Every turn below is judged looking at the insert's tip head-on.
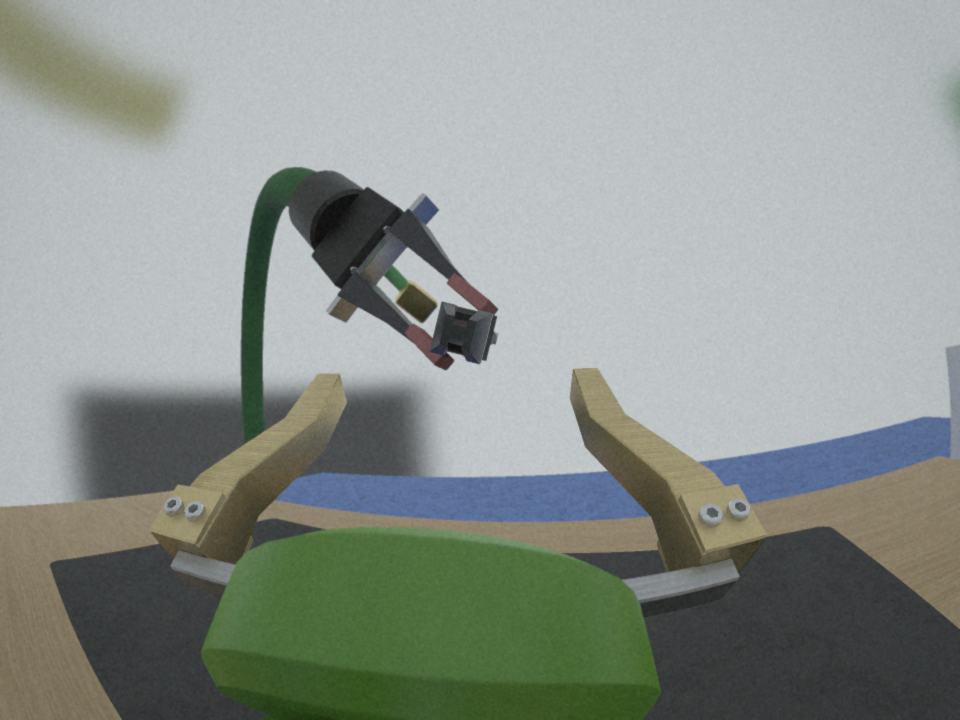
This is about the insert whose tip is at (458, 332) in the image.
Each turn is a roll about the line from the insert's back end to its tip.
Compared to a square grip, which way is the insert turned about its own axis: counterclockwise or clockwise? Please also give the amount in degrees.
Counterclockwise, 26.7°
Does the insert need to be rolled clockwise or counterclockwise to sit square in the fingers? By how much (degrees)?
Clockwise, 26.7°
